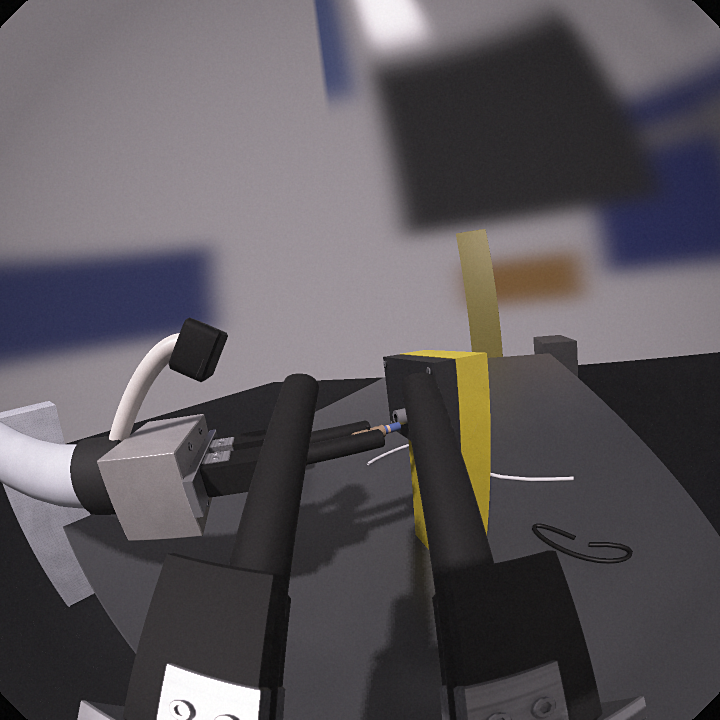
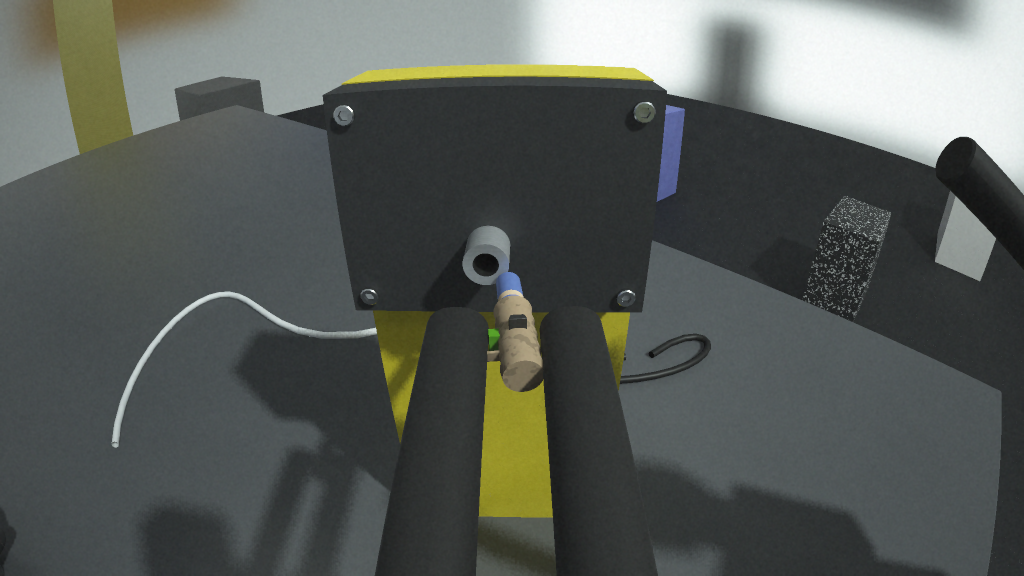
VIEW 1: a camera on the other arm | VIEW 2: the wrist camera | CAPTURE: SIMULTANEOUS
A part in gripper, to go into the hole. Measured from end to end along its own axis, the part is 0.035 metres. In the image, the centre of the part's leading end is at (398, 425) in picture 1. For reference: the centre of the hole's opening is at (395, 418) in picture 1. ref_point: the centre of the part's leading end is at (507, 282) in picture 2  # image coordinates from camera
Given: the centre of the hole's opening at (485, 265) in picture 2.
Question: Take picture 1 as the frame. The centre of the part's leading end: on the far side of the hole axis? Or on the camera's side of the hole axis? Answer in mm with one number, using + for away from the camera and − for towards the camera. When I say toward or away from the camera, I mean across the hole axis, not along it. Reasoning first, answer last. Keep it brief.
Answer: Picture 1: tip at (398, 425), hole at (395, 418)
Picture 2: tip at (507, 282), hole at (485, 265)
Let g be the gap along the axis, d the offset away from picture 1's camera, and s the offset downward in picture 1
s ≈ 6.1 mm
In picture 1 it looks -0.9 mm out along the axis: 0.93 g + 0.36 d - 0.01 s = -0.9
In picture 2 it looks 6.1 mm across the axis (right is positive): -0.88 d + 0.47 s = 6.1
Solving: g = 0.5 mm, d = -3.7 mm
Answer: -3.7

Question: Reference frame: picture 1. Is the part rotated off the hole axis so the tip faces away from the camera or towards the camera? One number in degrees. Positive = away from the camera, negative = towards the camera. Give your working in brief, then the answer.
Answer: If it were straight, the part would be seen about 69° from end-on
It's seen about 63° from end-on
Its rear end leans 69 - 63 = 6° towards the camera, so its tip points away from the camera
Answer: 6
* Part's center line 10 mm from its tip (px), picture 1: (386, 429)
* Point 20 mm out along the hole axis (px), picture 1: (370, 423)
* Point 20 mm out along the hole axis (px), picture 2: (479, 310)
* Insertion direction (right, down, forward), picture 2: [0.02, -0.51, 0.86]
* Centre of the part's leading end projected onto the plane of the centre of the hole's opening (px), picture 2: (507, 281)
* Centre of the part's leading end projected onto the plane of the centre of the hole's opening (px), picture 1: (399, 425)
